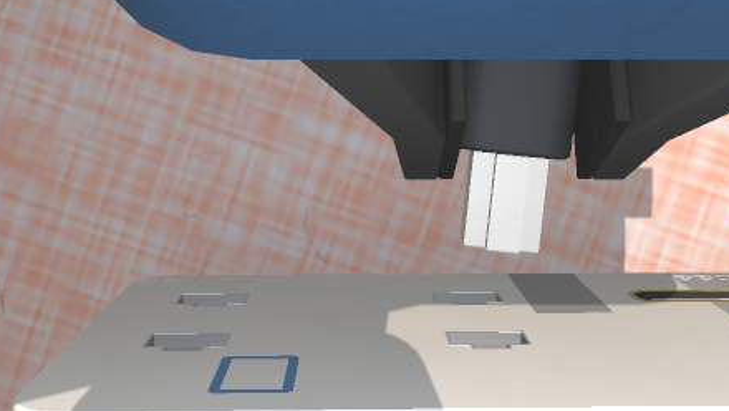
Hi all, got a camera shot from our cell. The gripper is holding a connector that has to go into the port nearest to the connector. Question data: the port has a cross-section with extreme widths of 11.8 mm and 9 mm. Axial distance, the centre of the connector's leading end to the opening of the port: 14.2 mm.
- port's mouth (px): x=487, y=338
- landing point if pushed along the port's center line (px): x=497, y=335
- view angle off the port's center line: 75°
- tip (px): x=498, y=246
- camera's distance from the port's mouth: 16.0 cm

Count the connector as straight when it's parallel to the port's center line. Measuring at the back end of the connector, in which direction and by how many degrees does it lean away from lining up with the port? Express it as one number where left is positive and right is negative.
-6°

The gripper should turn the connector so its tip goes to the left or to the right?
So the tip goes to the right.
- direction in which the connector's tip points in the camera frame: [-0.11, 0.99, 0.04]
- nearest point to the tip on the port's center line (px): x=487, y=247
